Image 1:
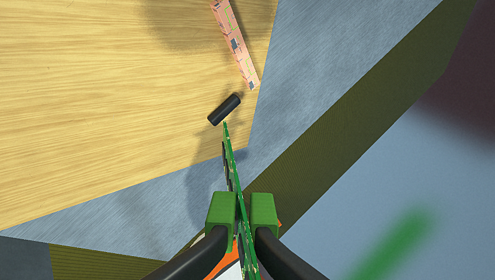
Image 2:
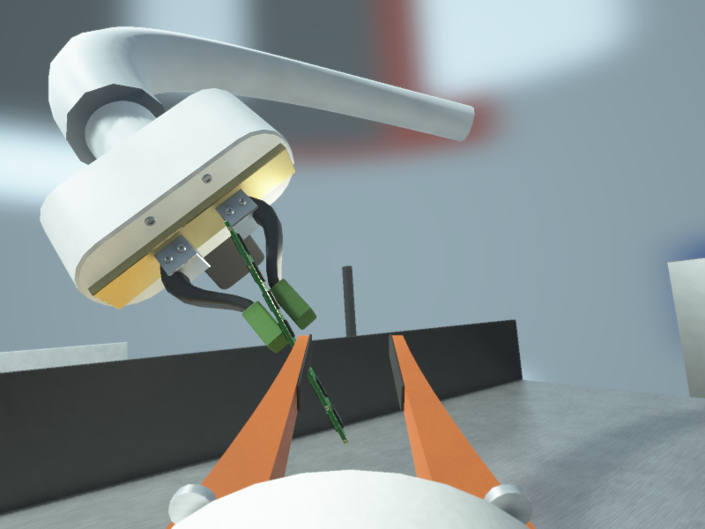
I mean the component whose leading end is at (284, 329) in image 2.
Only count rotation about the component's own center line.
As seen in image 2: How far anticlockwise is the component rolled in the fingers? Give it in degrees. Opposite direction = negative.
-12
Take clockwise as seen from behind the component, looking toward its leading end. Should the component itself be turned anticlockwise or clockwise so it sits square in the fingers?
clockwise
